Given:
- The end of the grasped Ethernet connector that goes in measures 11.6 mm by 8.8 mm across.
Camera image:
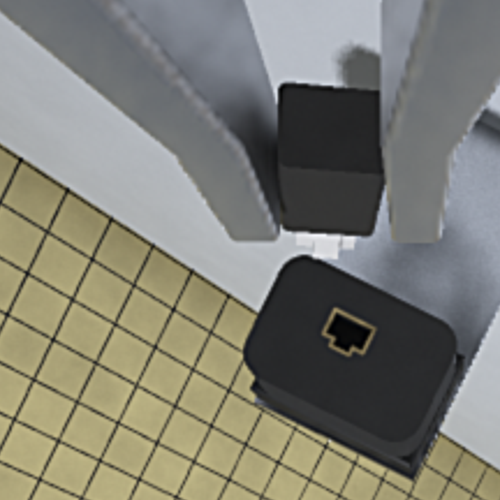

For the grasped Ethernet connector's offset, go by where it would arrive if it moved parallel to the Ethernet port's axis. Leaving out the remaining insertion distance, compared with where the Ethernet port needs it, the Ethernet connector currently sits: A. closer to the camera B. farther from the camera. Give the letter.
A
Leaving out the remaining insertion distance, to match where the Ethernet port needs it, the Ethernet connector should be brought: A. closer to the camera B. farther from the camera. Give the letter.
B
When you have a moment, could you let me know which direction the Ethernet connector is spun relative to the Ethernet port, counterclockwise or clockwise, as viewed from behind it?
Counterclockwise
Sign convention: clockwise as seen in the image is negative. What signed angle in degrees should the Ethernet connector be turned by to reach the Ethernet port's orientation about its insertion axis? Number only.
-26
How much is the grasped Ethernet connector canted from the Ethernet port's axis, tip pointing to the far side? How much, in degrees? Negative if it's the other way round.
+5
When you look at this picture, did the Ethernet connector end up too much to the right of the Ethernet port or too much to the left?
right
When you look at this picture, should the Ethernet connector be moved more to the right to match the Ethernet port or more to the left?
left
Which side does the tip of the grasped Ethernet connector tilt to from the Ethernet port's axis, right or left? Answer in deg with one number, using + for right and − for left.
-8
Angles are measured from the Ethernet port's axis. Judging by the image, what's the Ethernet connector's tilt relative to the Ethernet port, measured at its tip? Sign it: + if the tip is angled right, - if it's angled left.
-8°
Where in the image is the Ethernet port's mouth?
[349, 331]
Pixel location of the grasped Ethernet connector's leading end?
[325, 231]
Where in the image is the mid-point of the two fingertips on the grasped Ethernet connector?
[335, 174]
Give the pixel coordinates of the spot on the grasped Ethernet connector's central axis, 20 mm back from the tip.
[328, 188]
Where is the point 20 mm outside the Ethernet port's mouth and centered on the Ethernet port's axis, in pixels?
[341, 307]
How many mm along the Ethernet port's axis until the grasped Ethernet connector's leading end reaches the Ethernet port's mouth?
74.2 mm
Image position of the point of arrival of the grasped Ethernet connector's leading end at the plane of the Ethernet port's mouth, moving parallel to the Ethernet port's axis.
[356, 342]
